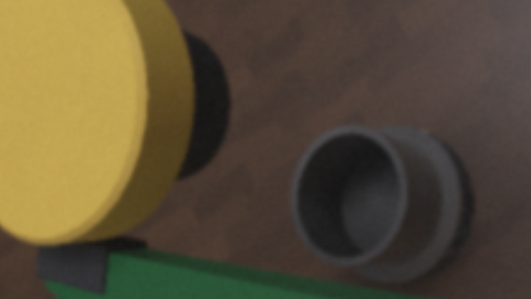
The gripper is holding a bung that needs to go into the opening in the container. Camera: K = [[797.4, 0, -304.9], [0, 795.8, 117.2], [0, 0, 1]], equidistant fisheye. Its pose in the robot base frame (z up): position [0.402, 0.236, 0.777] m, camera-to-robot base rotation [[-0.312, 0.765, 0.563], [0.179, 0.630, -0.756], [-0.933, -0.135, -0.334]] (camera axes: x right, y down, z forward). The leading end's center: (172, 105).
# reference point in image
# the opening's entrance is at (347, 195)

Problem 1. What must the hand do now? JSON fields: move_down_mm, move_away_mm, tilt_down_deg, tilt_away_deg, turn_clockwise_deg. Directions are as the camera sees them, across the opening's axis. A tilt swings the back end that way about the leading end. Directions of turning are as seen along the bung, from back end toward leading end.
{"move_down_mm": 10.3, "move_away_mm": 0.7, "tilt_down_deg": -7, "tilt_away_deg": -1, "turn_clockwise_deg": 0}

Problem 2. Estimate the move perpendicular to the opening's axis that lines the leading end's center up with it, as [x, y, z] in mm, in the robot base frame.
[9.2, 4.7, 0.0]

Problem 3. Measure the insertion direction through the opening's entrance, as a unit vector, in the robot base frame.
[0.00, 0.00, -1.00]
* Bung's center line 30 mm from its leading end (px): (56, 99)
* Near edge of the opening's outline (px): (398, 208)
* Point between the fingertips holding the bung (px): (66, 101)
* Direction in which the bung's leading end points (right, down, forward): [0.95, 0.02, 0.30]
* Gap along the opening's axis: 91.0 mm
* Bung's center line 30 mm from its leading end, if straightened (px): (62, 77)
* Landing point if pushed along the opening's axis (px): (357, 156)
